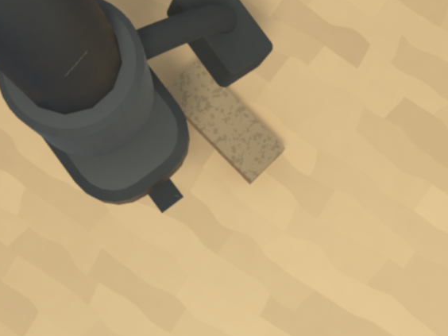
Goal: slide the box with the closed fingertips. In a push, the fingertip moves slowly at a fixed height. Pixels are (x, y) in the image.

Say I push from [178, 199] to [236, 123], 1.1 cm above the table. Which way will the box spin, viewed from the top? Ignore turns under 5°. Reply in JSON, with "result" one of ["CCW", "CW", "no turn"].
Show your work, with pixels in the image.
In the image, it goes mostly up.
The center of mass is at [223, 122].
The push's line passes right of the center of mass.
Pushing up, right of the center of mass, turns it counterclockwise.
Answer: {"result": "CCW"}
